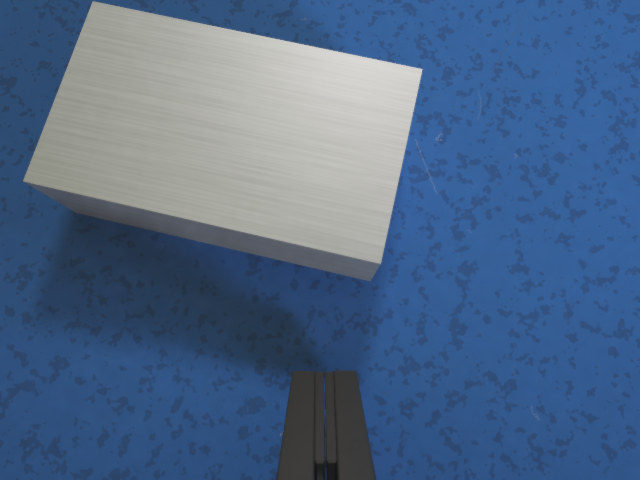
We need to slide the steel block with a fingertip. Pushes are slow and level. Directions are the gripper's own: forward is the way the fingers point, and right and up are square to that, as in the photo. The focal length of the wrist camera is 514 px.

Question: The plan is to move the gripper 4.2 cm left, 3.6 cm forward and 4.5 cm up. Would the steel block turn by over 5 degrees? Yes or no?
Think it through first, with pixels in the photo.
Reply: The push goes from (324, 386) to (180, 188).
In the photo, it goes mostly up.
The center of mass is at (236, 146). Projected to the push's height, it's at (239, 153).
The push's line passes left of the center of mass.
Pushing up, left of the center of mass, turns it clockwise.
Answer: Yes

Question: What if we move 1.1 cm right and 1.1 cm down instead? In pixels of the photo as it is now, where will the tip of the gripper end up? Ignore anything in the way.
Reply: (364, 417)

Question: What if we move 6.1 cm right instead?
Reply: (548, 383)

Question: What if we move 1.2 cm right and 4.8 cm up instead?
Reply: (374, 223)
